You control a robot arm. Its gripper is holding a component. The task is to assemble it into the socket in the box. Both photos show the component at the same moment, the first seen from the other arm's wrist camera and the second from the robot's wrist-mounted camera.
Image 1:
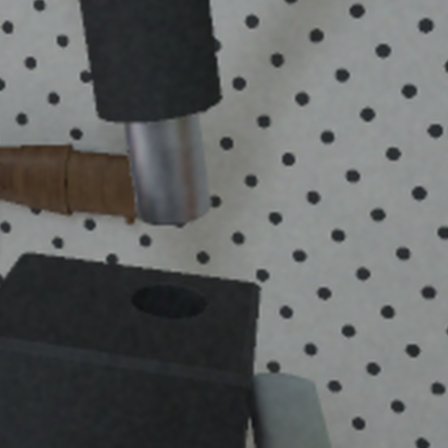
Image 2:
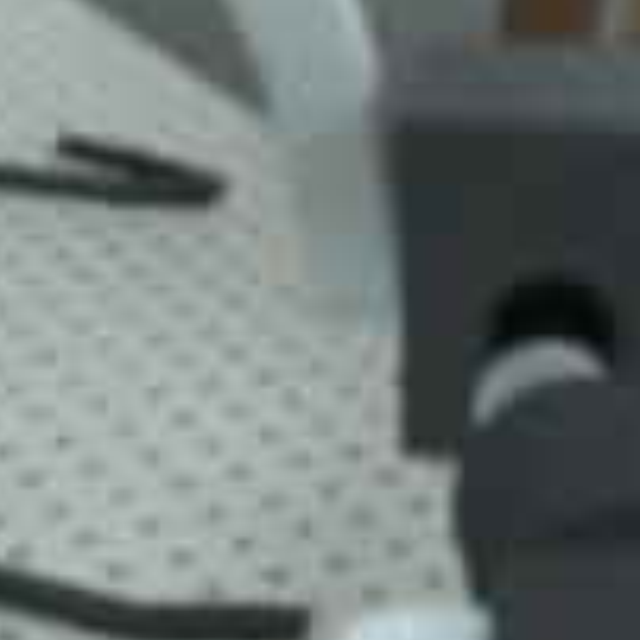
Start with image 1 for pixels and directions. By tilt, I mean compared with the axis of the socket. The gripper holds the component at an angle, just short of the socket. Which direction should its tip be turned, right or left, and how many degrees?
Left, 11.4 degrees

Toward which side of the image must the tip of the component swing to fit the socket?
Left
